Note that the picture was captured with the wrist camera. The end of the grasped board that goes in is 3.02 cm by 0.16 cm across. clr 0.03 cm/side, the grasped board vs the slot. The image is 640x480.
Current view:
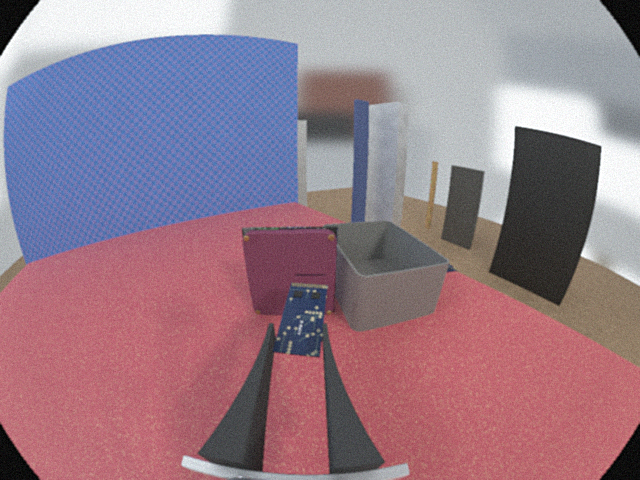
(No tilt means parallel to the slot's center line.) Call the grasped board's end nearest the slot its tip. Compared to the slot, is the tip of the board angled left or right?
Right.
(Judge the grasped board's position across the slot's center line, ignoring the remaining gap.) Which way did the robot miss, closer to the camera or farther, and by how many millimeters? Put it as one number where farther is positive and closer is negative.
-14 mm
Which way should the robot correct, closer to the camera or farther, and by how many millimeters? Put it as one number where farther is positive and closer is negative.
+14 mm
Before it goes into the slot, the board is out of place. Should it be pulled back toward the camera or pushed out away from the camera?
Pushed out
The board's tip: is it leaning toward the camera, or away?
toward
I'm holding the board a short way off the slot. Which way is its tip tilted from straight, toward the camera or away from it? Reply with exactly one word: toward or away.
toward
